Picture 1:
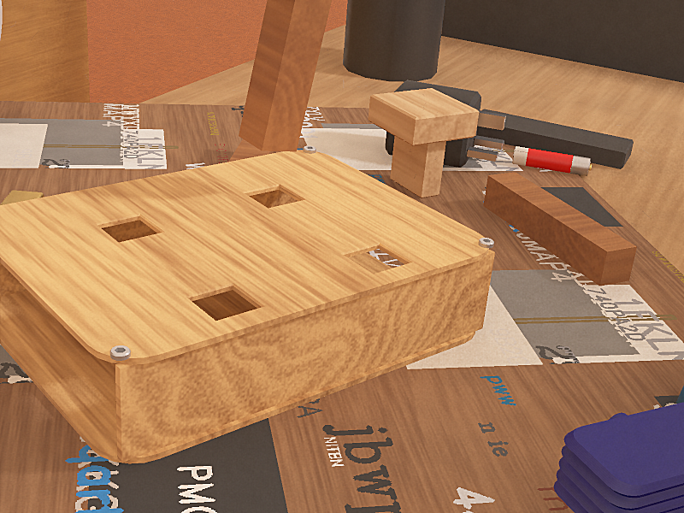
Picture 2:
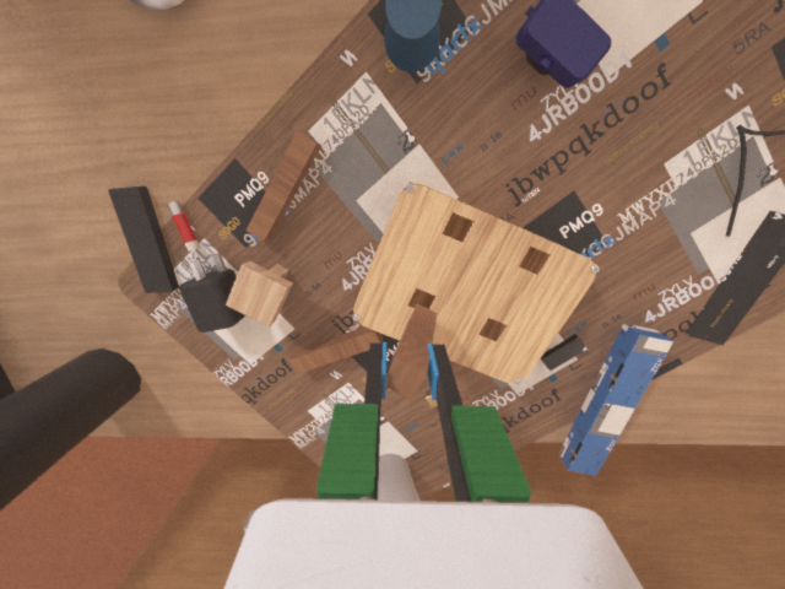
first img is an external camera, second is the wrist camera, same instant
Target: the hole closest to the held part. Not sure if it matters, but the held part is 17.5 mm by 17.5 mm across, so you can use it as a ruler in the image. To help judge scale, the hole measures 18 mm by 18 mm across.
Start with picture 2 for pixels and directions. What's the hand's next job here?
Swing the held part's rear end 8° right and 7° away from the camera, pivoting on its tip. Shift the held part 1 mm right and 5 mm toward the camera. Then guide it straight in.
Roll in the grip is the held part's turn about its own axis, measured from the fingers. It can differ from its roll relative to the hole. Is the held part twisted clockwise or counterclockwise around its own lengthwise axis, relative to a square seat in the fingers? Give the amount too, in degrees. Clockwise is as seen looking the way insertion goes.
23° clockwise
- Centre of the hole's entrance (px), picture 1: [274, 195]
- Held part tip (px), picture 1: [267, 143]
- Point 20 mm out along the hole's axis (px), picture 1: [276, 150]
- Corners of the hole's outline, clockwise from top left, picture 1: [244, 192], [279, 184], [304, 199], [268, 207]
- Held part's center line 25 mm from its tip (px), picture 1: [280, 85]
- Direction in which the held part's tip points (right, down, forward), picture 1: [-0.24, 0.90, 0.36]
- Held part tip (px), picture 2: [422, 317]
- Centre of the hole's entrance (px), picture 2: [421, 301]
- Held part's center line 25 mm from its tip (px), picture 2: [418, 329]
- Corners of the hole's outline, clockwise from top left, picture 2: [416, 288], [436, 296], [427, 314], [407, 306]
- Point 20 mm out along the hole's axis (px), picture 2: [422, 311]
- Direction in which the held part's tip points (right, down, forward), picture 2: [0.21, -0.24, 0.95]
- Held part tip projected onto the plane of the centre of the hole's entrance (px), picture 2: [421, 306]
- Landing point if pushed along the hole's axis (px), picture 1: [264, 192]
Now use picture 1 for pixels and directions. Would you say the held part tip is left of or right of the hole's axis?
Left
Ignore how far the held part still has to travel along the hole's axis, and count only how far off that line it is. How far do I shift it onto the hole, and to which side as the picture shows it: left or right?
4 mm to the right
